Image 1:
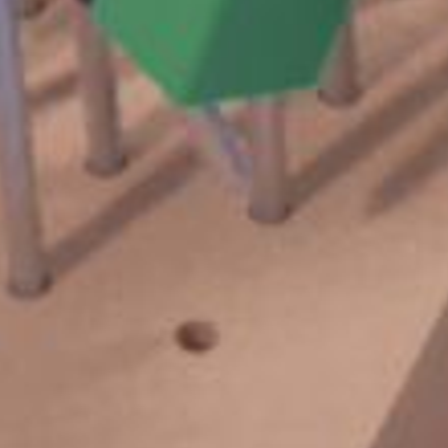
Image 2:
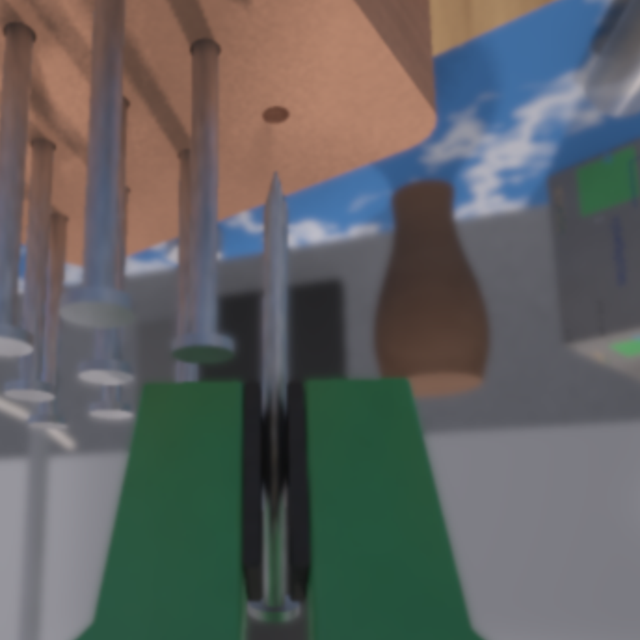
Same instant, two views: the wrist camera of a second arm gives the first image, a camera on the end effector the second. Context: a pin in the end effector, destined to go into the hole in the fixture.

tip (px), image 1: (247, 201)
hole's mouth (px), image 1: (197, 336)
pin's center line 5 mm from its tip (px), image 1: (221, 152)
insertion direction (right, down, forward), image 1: [0.12, 0.81, 0.57]
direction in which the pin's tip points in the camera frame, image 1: [0.38, 0.67, 0.63]
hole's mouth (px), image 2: (275, 115)
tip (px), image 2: (275, 172)
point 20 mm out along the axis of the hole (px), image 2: (278, 304)
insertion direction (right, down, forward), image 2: [0.01, -0.98, 0.18]
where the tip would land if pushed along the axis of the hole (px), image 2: (274, 86)
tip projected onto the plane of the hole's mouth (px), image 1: (255, 305)
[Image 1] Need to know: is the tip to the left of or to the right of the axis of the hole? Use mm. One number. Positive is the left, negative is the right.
-4
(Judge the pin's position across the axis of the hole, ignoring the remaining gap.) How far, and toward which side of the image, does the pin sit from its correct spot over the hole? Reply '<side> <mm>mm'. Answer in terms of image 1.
right 4mm
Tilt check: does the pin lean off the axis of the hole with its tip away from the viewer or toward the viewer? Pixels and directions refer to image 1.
away
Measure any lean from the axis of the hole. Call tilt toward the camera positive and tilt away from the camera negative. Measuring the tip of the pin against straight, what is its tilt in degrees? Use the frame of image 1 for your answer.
-8°
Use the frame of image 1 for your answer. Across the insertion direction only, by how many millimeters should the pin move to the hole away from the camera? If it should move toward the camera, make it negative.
-2 mm
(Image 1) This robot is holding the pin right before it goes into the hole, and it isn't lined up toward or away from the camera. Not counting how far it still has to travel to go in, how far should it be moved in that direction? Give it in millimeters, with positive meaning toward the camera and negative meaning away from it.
+2 mm
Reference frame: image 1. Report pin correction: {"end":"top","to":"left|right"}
{"end":"top","to":"right"}
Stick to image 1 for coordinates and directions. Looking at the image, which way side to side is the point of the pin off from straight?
Right
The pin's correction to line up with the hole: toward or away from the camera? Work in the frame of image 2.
Away
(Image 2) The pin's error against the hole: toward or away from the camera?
Toward
